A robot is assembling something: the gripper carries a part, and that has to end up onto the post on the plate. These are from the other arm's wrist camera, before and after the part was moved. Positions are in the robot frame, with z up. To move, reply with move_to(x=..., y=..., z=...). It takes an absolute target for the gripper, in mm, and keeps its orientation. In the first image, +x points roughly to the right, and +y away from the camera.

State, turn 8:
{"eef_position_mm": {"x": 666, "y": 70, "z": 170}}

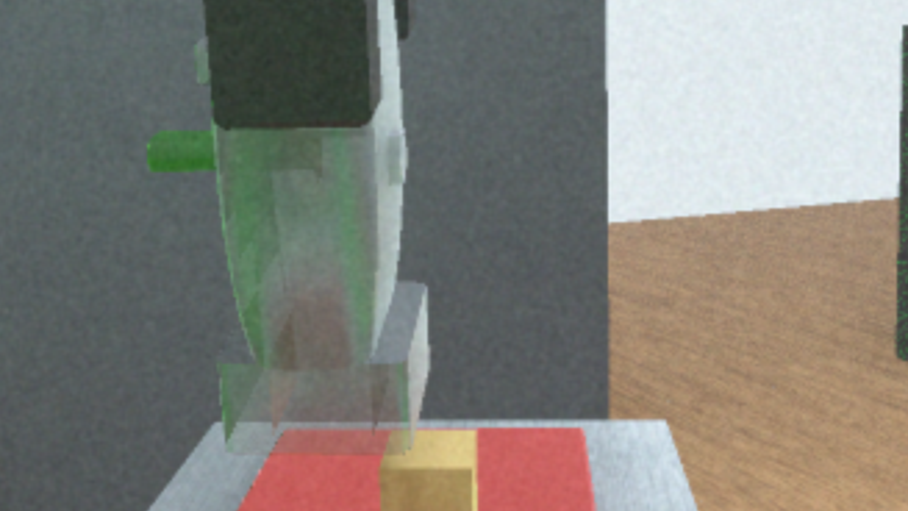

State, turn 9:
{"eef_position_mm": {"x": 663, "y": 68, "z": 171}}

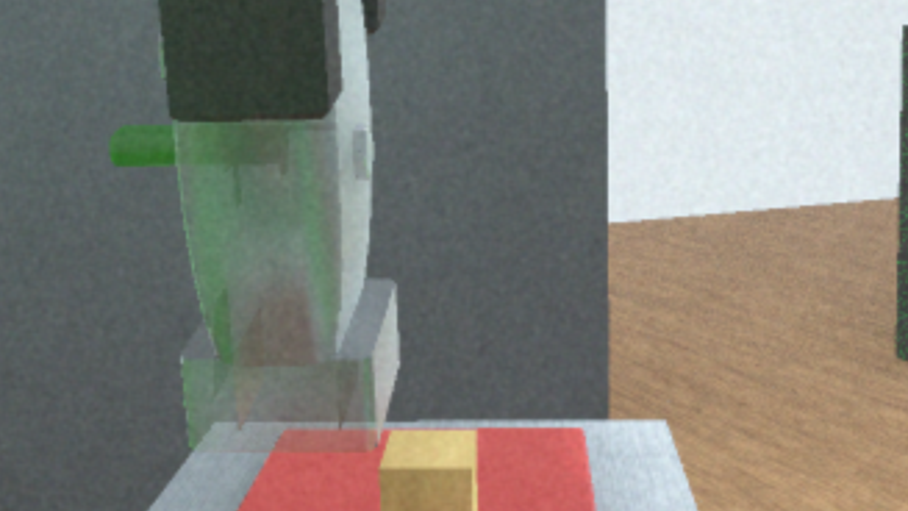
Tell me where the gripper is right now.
{"x": 663, "y": 68, "z": 171}
